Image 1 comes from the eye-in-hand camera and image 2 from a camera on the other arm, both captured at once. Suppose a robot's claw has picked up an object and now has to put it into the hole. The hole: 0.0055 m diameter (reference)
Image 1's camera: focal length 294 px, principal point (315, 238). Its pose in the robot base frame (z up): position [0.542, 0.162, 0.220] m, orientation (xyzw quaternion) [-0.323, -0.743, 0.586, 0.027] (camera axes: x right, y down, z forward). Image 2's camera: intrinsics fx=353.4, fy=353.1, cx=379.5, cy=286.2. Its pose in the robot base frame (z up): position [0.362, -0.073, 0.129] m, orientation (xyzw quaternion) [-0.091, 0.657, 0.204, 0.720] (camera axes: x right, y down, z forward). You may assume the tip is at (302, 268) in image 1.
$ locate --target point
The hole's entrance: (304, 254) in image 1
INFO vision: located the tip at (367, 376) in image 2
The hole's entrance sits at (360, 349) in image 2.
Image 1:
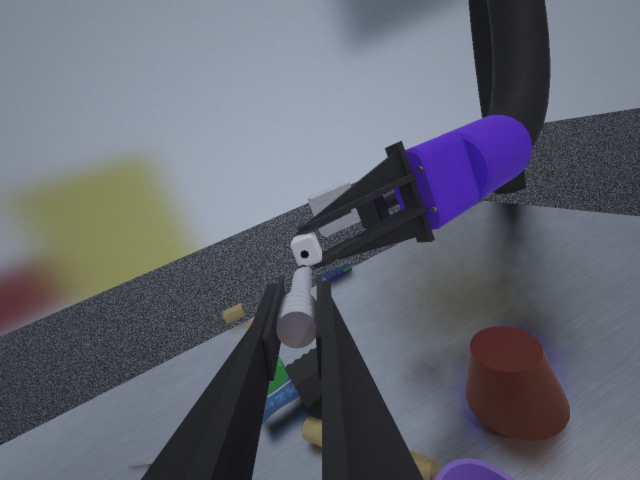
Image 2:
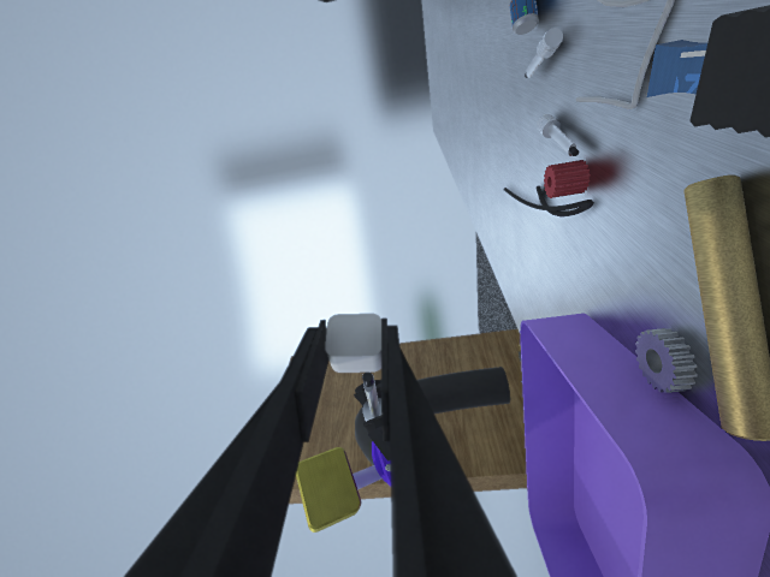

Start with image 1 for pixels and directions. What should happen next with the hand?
Swing the object's rear end 2.1° left, pivoting on its tip. Shift the object 0.8 mm left and 1.0 mm toward the top of the picture. Then guide it straight in.
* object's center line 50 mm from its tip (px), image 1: (298, 310)
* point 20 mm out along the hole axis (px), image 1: (302, 263)
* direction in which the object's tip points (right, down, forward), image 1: [-0.01, -0.21, 0.98]
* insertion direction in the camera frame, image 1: [0.02, -0.19, 0.98]
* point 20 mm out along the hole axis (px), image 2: (363, 369)
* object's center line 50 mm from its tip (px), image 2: (375, 410)
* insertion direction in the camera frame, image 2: [-0.03, -0.57, -0.82]
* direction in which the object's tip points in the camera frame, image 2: [-0.06, -0.59, -0.81]
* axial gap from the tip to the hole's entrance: 27.8 mm
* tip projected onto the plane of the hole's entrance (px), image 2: (363, 350)
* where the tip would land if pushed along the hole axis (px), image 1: (305, 256)
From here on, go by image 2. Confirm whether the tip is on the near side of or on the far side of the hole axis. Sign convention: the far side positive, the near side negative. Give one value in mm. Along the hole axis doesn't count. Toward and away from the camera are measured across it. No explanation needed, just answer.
-0.6
